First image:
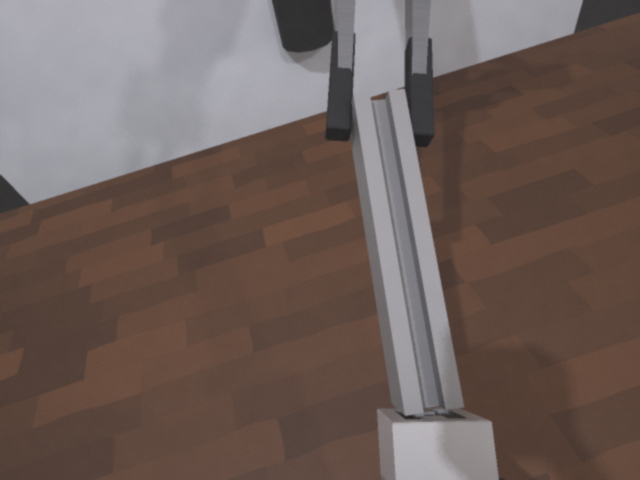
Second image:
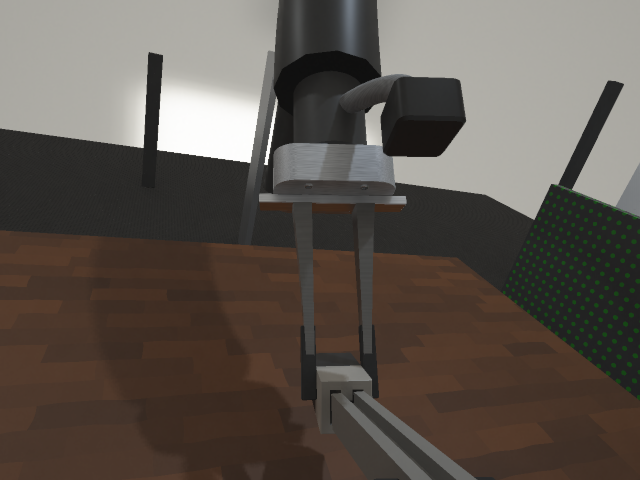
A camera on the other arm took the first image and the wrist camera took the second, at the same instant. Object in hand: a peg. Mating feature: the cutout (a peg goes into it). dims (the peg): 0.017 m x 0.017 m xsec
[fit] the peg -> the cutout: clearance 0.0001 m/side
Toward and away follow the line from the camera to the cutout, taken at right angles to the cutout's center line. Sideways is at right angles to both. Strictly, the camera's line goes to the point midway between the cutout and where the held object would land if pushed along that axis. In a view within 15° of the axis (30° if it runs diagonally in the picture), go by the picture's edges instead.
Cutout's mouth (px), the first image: (428, 414)
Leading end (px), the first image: (425, 405)
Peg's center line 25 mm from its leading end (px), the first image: (411, 321)
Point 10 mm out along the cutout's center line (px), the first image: (425, 378)
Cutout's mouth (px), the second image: (346, 407)
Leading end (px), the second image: (348, 410)
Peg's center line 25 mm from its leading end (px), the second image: (364, 426)
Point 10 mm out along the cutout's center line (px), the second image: (350, 414)
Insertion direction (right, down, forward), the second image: [-0.09, 0.04, 1.00]
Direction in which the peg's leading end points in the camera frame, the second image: [-0.19, 0.11, 0.98]
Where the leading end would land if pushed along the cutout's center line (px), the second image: (347, 408)
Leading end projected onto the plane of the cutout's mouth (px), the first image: (426, 413)
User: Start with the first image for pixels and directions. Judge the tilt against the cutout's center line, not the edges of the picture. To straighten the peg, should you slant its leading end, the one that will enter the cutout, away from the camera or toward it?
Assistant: toward
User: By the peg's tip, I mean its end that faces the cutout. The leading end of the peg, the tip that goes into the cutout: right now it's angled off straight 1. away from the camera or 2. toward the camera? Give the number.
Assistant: 1
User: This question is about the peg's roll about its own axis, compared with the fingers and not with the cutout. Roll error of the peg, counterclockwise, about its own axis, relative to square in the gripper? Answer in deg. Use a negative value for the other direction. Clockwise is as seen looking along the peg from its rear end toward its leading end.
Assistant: 1
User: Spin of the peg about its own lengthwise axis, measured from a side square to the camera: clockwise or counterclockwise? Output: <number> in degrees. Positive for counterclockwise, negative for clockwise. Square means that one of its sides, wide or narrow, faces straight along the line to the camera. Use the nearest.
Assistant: 15
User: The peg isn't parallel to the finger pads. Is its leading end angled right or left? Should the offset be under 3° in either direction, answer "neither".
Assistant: Right
